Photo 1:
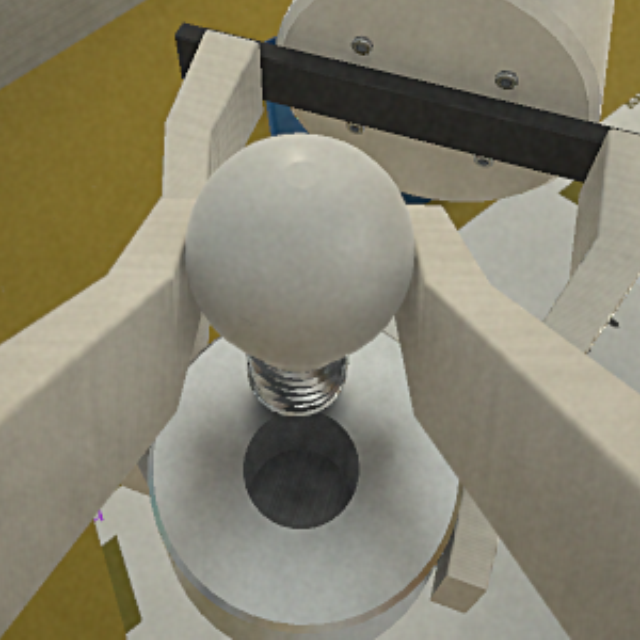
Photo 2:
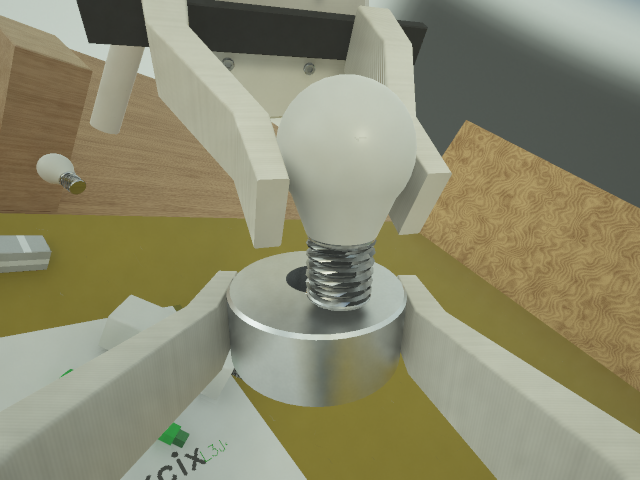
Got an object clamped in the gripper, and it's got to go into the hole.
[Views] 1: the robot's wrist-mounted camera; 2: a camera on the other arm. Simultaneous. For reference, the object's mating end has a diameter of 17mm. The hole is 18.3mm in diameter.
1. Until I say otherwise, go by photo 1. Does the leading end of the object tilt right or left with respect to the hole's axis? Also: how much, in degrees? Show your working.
Leading end at (296, 370)
50 mm back along its center line: (302, 181)
If it were straight, that would be at (302, 181)
The difference has a component of 0.0 px left
At about 8.26 px/mm, that's 0.0 / 8.26 = 0.0 mm
Its tail end leans asin(0.0 / 50) = 0° that way
=> 0°

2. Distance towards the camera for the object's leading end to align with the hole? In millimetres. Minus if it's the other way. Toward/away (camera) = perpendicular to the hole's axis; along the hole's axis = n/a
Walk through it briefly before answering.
Photo 1: leading end at (296, 370), hole at (301, 466)
Photo 2: leading end at (338, 294), hole at (317, 278)
Let g be the gap along the axis, d the offset away from photo 1's camera, and s the offset to the right in photo 1
s ≈ -1.3 mm
In photo 1 it looks 14.6 mm out along the axis: 0.34 g + 0.94 d + 0.01 s = 14.6
In photo 2 it looks -4.1 mm out along the axis: 0.89 g - 0.43 d - 0.13 s = -4.1
Solving: g = 2.3 mm, d = 14.7 mm
=> 14.7
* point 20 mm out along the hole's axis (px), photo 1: (303, 412)
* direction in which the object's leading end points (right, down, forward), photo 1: [-0.04, 0.69, 0.72]
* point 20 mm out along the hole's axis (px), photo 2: (318, 212)
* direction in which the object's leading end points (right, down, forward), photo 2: [-0.03, 0.94, 0.35]
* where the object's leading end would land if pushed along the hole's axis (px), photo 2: (338, 302)
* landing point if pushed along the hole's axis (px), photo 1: (296, 377)
